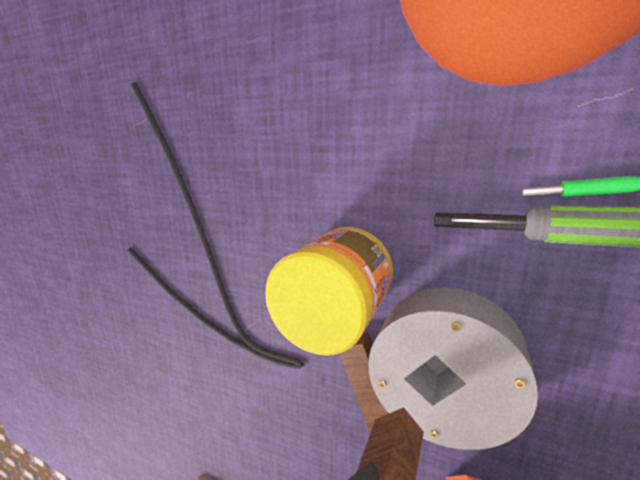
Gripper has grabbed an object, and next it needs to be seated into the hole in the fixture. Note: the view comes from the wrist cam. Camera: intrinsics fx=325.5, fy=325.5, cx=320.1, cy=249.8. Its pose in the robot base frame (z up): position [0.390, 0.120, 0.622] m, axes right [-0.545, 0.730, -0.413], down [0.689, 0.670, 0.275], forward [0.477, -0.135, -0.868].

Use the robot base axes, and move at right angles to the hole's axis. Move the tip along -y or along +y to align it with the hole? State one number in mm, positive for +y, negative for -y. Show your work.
Move right ≈ 13.1 mm, along [-0.53, 0.85, 0.00]
Move to the far side ≈ -14.6 mm, along [0.85, 0.53, 0.00]
y: 13.1 × 0.85 + -14.6 × 0.53 = 3.4 mm
Answer: +3.4

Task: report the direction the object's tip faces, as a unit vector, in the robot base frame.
[-0.01, -0.01, -1.00]

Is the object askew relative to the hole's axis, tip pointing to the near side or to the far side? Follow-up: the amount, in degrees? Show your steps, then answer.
If it were straight, the object would be seen about 45° from end-on
It's seen about 46° from end-on
Its tail end leans 46 - 45 = 1° to the far side, so its tip points to the near side
Answer: near side, 1°

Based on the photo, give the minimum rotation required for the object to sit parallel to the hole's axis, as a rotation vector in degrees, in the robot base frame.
[1, 0, 0]

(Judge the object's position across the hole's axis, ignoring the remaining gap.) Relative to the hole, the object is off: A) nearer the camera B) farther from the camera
B

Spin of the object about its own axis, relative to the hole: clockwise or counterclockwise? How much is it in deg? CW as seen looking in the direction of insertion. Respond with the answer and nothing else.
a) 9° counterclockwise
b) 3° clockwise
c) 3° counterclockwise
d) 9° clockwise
d

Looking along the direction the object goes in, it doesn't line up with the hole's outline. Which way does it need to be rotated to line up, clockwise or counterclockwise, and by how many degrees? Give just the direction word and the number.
counterclockwise 9

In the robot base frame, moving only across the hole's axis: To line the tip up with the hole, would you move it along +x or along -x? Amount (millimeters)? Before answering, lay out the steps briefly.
Move right ≈ 13.1 mm, along [-0.53, 0.85, 0.00]
Move to the far side ≈ -14.6 mm, along [0.85, 0.53, 0.00]
x: 13.1 × -0.53 + -14.6 × 0.85 = -19.4 mm
Answer: -x, 19.4 mm

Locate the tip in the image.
(398, 425)

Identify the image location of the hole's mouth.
(433, 381)

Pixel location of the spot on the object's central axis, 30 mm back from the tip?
(386, 472)

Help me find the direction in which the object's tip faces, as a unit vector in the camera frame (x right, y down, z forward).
[0.41, -0.29, 0.87]

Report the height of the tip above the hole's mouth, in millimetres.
28.0 mm

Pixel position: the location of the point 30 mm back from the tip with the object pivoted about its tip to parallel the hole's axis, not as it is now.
(386, 471)

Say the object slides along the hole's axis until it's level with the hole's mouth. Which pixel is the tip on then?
(407, 392)
